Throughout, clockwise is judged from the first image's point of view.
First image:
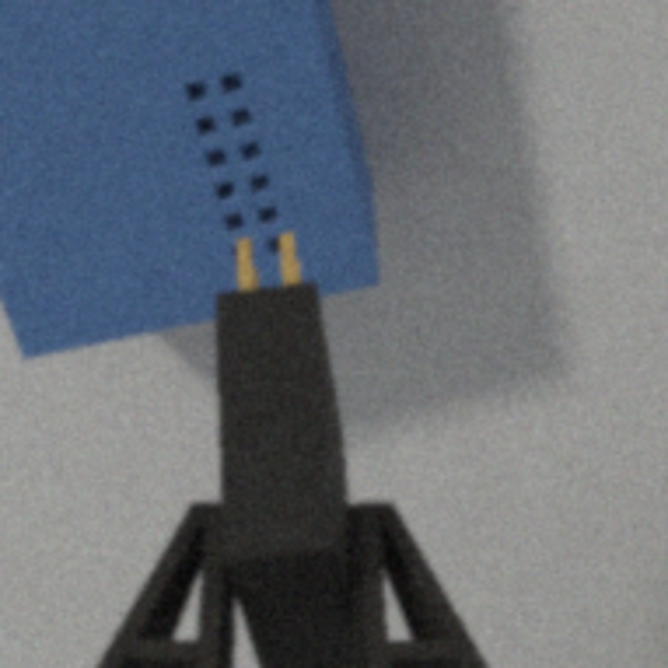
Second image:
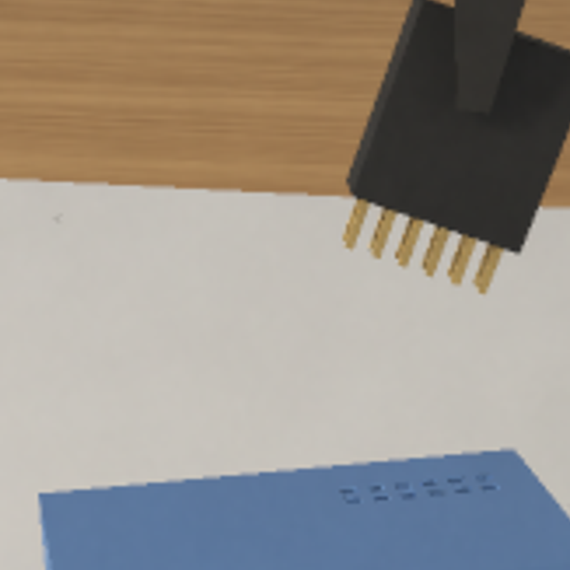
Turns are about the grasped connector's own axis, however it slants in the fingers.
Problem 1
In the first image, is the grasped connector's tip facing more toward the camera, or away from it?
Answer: Away
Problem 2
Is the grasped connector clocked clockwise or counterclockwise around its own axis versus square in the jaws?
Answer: Counterclockwise
